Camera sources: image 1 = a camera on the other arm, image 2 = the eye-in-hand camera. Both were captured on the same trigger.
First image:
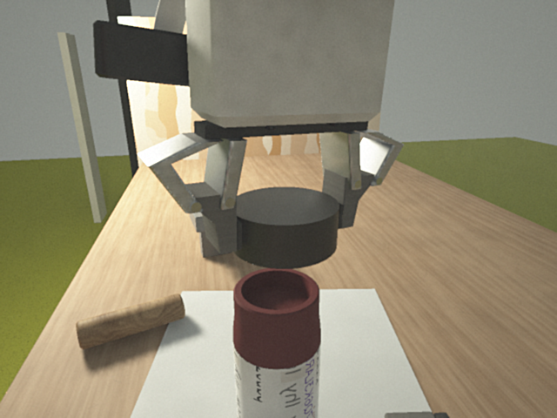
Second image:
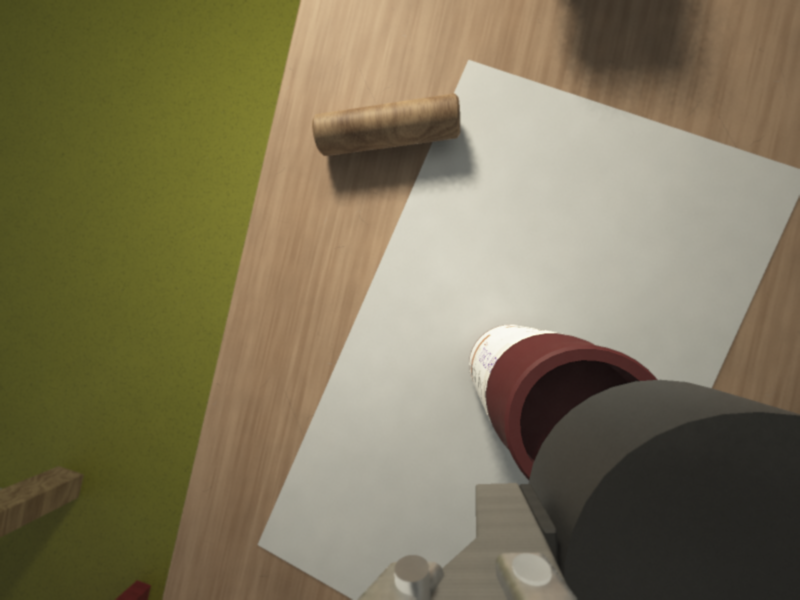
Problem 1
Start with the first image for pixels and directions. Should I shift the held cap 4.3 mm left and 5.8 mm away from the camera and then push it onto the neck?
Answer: Yes. It's already straight, so go ahead.
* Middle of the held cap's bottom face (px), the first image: [283, 242]
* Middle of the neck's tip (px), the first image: [276, 288]
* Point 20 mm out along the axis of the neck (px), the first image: [276, 258]
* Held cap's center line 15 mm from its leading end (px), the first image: [284, 217]
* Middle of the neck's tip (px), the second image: [589, 427]
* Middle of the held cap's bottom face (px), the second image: [665, 514]
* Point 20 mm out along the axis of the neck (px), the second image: [624, 455]
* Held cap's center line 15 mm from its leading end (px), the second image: [724, 568]
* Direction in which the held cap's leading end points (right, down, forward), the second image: [0.12, 0.03, 0.99]
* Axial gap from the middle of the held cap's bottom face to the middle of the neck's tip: 32.5 mm
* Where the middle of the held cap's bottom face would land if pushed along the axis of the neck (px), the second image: [595, 451]
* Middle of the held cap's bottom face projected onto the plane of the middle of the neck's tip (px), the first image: [284, 293]
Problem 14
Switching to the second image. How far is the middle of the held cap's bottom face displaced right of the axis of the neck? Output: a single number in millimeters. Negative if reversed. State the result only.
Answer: +1.5
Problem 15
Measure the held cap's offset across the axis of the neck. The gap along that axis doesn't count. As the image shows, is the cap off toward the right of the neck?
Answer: Yes
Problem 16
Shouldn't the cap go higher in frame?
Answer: Yes
